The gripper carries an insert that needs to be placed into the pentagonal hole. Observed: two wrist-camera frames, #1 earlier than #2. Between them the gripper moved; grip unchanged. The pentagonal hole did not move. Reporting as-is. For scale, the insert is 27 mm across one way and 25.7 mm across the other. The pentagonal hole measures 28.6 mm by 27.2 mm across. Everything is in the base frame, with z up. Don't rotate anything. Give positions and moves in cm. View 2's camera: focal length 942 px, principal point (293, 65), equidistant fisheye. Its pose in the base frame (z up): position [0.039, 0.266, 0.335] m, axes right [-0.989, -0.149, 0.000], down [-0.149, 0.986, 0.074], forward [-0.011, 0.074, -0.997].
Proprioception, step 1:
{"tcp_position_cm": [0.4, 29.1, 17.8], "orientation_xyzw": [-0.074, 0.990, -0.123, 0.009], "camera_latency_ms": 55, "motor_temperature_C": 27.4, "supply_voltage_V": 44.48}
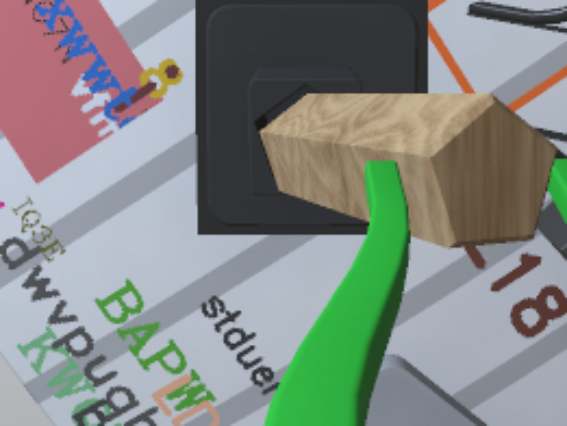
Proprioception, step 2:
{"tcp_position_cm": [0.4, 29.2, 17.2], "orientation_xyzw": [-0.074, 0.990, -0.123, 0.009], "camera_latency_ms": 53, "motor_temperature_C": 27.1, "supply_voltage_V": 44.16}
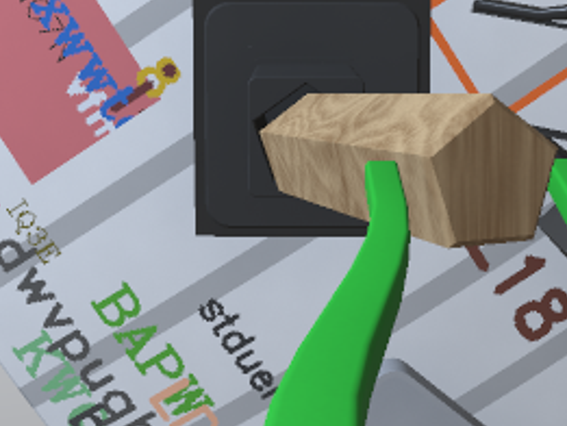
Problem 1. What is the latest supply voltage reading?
44.16 V
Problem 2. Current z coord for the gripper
17.2 cm
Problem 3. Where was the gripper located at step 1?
[0.4, 29.1, 17.8]
